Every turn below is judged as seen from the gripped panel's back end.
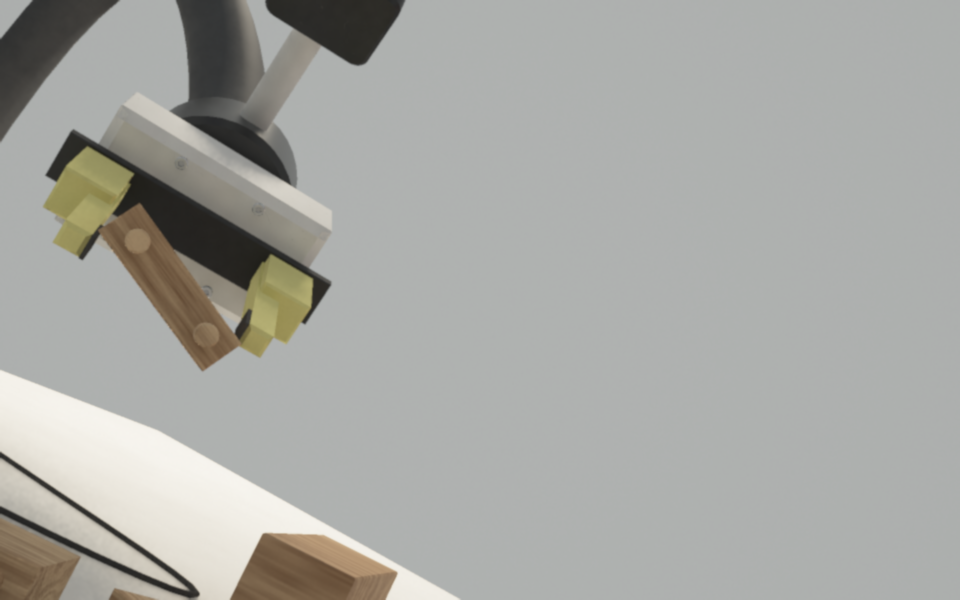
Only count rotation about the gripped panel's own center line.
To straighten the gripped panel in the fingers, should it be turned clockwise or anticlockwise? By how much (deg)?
Clockwise, 25 degrees
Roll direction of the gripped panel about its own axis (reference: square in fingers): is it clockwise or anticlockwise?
Anticlockwise
